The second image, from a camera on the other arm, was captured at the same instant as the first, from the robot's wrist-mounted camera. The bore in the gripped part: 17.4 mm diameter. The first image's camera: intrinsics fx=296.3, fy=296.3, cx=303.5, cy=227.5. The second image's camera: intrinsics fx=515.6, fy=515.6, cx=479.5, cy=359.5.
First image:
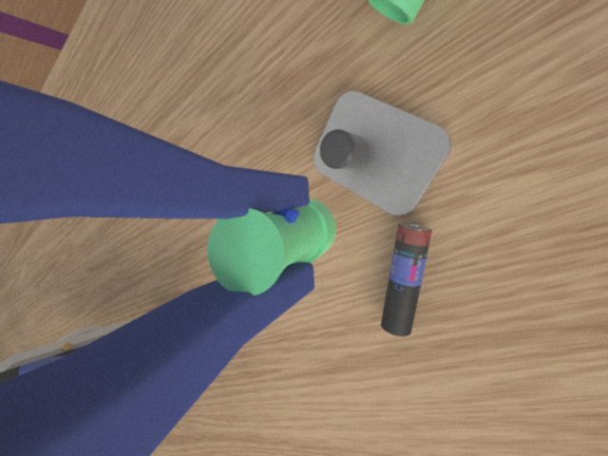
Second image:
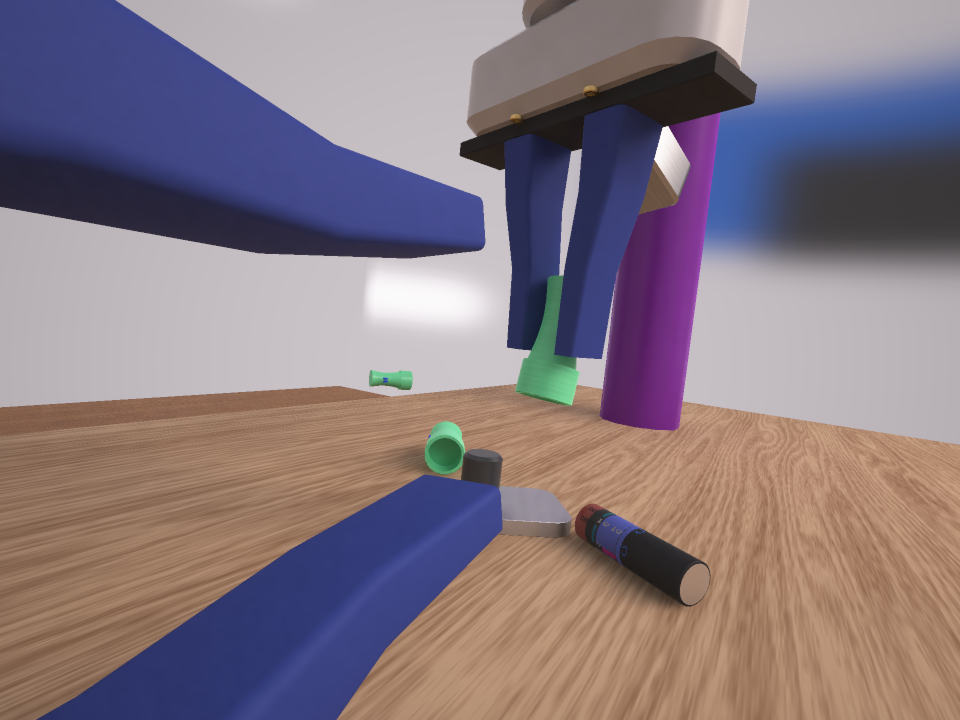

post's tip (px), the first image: x=335, y=149
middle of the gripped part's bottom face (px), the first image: x=306, y=228
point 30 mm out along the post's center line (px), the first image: x=296, y=141
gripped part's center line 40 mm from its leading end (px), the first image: x=251, y=249
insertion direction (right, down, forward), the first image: [0.51, -0.15, 0.85]
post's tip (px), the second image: x=483, y=453
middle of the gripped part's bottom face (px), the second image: x=542, y=398
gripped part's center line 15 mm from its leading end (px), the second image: x=553, y=358
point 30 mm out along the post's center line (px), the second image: x=491, y=379
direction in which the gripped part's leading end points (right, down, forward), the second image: [-0.26, 0.96, -0.09]
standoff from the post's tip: 27.4 mm
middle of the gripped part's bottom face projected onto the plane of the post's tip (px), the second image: x=534, y=473
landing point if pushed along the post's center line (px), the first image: x=339, y=218
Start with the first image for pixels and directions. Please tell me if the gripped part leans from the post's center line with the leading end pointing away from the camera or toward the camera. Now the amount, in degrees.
away, 12°
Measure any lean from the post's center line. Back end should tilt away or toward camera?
away
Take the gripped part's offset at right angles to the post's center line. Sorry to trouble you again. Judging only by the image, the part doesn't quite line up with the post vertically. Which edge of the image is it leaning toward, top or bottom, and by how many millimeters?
Bottom, 29.0 mm
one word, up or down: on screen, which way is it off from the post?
down
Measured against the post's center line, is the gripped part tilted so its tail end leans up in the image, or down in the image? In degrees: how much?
up, 2°
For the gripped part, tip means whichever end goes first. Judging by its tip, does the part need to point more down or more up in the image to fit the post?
up
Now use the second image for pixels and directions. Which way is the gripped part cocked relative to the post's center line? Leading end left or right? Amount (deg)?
left, 8°
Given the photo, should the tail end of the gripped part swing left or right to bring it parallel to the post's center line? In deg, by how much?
left, 8°
